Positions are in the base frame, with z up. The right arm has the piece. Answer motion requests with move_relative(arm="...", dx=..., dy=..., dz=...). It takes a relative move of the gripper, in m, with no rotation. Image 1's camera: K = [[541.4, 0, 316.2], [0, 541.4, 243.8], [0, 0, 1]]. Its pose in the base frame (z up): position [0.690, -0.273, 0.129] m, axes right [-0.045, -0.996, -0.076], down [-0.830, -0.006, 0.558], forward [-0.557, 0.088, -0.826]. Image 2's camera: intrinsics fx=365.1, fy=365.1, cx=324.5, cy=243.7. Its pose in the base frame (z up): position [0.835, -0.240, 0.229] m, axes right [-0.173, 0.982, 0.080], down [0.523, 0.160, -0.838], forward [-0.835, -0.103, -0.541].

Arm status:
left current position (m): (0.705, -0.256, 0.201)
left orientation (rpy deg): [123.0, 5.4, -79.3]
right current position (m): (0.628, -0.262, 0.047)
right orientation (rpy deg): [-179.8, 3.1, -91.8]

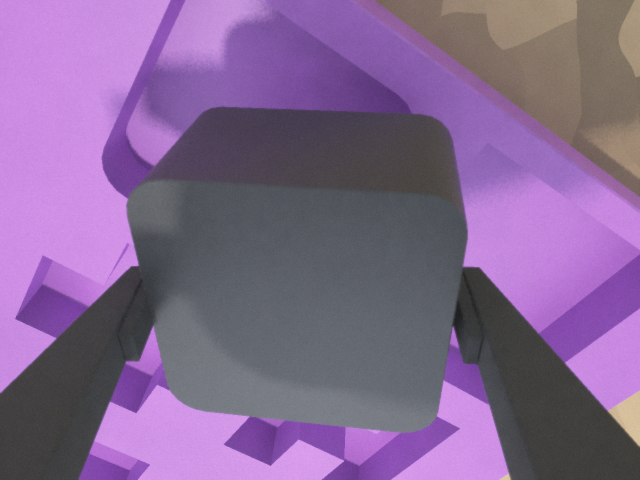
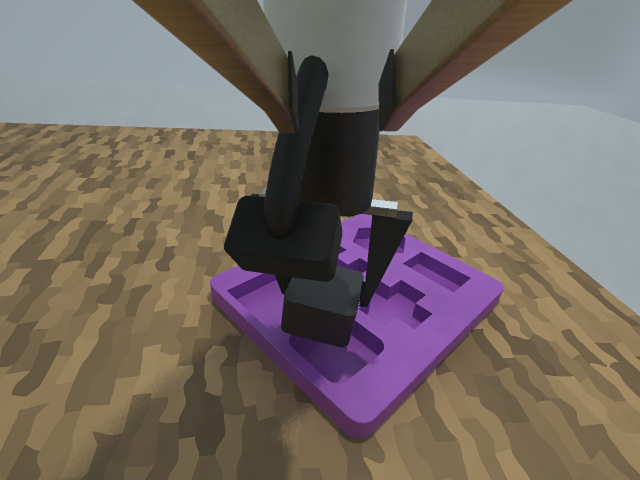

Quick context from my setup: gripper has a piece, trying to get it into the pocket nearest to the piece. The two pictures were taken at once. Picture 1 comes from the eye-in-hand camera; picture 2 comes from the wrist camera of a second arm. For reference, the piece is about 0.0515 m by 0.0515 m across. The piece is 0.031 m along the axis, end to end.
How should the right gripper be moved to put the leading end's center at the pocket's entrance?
move_relative(arm="right", dx=0.012, dy=0.016, dz=-0.013)

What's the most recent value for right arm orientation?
[-179.8, 3.1, -91.8]

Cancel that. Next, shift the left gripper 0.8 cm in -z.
move_relative(arm="left", dx=0.000, dy=0.000, dz=-0.008)
